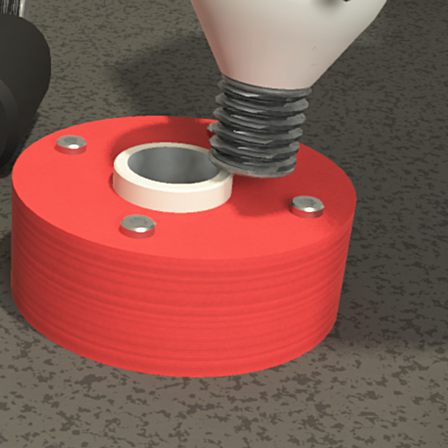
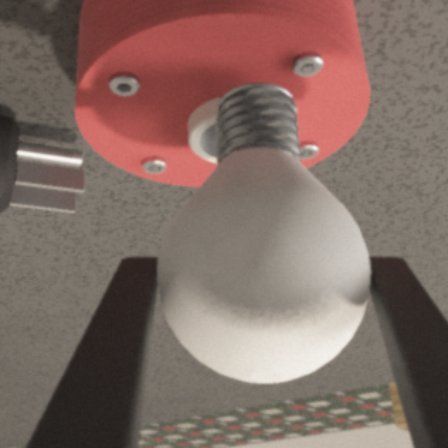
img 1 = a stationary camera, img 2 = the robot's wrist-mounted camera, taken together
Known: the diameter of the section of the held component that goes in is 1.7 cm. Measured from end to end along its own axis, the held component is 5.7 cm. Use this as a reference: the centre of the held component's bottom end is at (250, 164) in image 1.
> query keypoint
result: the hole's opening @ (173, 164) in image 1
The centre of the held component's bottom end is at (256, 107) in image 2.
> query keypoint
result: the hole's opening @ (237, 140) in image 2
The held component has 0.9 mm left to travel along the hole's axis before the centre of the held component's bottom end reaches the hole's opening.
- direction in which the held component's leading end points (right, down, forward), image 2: [0.00, -0.84, 0.54]
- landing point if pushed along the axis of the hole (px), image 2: (256, 103)
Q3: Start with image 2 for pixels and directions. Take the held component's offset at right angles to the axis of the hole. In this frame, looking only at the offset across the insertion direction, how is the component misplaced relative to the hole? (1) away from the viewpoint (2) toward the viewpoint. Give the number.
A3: 2
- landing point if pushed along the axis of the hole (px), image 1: (249, 168)
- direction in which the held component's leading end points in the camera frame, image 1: [-0.11, 0.89, 0.43]
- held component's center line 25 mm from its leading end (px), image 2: (260, 208)
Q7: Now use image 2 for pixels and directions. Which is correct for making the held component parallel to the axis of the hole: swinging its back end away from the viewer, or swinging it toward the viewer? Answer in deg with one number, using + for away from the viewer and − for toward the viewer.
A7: 5
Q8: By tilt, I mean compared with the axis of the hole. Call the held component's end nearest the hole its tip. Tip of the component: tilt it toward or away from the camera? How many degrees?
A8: Toward, 5°
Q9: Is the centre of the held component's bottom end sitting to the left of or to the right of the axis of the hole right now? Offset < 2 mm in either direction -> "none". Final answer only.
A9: right
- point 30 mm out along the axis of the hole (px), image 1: (187, 6)
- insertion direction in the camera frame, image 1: [-0.04, 0.87, 0.50]
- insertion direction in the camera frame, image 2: [-0.05, -0.89, 0.46]
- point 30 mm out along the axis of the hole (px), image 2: (247, 262)
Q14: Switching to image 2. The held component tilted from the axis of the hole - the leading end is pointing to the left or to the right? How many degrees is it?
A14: 3° right
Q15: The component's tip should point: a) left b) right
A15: a
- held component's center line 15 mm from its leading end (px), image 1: (264, 85)
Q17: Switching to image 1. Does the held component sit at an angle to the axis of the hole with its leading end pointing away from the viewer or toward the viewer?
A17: toward
